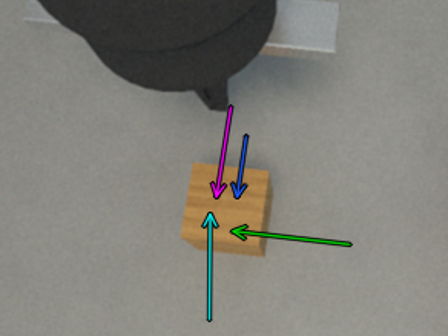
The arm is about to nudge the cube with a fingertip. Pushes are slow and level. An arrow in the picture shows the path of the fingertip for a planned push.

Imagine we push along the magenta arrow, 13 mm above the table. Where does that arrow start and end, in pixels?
From (230, 106) to (216, 196)

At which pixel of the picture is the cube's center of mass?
(231, 212)

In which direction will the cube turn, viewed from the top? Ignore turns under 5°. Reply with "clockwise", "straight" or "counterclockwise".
counterclockwise
